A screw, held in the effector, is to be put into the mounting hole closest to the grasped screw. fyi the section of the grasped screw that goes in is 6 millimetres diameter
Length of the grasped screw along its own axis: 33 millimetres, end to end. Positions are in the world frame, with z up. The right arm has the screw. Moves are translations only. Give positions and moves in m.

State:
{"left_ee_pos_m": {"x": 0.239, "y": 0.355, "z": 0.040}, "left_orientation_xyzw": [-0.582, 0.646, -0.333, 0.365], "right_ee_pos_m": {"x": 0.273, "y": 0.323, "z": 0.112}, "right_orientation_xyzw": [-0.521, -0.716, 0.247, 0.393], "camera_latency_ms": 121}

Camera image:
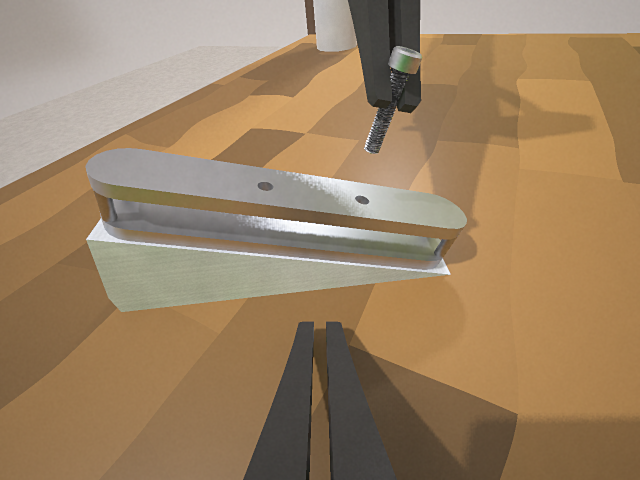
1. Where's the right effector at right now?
{"x": 0.273, "y": 0.323, "z": 0.112}
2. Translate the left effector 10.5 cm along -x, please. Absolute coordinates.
{"x": 0.134, "y": 0.355, "z": 0.040}
